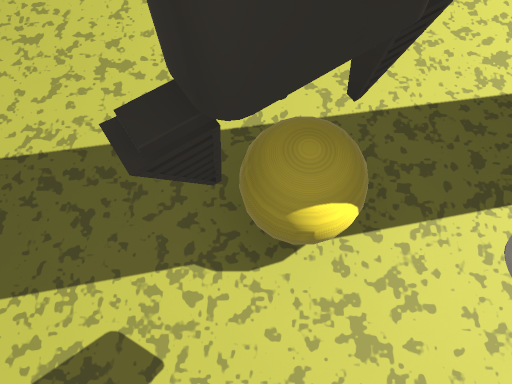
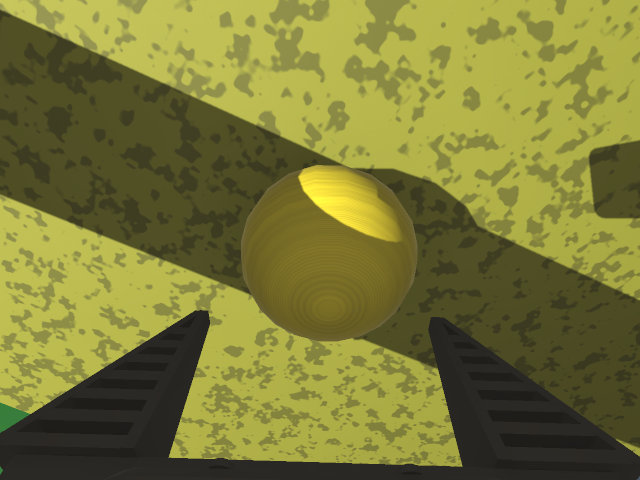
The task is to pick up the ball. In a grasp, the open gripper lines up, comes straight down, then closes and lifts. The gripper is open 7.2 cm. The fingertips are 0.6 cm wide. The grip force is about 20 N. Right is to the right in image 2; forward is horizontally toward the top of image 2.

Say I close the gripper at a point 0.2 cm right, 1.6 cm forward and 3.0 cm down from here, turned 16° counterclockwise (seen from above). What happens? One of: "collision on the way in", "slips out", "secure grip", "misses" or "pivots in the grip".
secure grip
